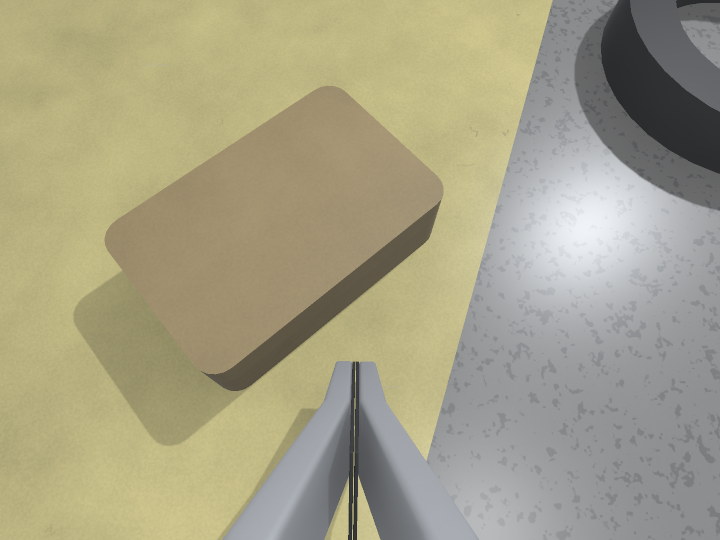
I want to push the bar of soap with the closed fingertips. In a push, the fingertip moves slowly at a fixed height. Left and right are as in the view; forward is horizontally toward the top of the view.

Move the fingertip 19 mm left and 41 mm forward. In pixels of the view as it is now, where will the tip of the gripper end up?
[296, 263]

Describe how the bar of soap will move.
It slides along with almost no turn.
